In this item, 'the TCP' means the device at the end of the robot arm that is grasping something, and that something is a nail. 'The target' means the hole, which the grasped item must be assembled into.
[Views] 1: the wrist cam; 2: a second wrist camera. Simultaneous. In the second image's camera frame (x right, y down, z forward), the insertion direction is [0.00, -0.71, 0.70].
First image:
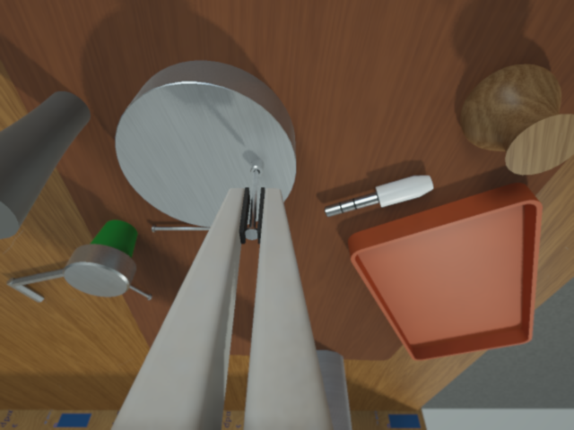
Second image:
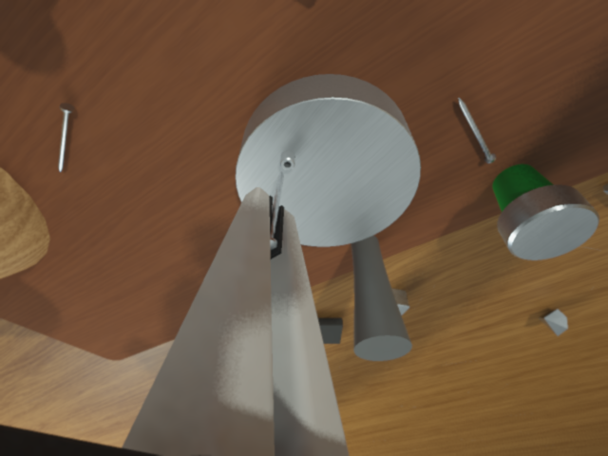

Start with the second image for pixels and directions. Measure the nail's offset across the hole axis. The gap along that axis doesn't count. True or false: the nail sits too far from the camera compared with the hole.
True

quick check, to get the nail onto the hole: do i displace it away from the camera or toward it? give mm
toward the camera, 1.9 mm

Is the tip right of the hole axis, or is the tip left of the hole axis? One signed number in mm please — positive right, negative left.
-1.9

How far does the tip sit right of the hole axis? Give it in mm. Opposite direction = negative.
-1.9

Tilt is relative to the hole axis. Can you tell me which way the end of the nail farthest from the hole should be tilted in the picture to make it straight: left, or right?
Right

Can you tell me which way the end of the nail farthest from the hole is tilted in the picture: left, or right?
Left
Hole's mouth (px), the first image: x=256, y=172
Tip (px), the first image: x=256, y=169
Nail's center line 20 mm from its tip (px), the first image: x=254, y=200
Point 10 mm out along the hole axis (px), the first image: x=255, y=187
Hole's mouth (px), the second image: x=287, y=164
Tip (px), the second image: x=282, y=171
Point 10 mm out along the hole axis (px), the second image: x=286, y=181
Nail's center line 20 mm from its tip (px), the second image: x=275, y=206
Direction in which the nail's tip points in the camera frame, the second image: [0.06, -0.72, 0.69]
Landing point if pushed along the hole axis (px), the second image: x=282, y=168
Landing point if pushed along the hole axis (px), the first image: x=256, y=166

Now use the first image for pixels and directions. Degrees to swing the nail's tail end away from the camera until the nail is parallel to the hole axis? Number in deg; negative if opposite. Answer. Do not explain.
3

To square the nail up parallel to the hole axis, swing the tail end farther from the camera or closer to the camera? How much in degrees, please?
3 deg farther
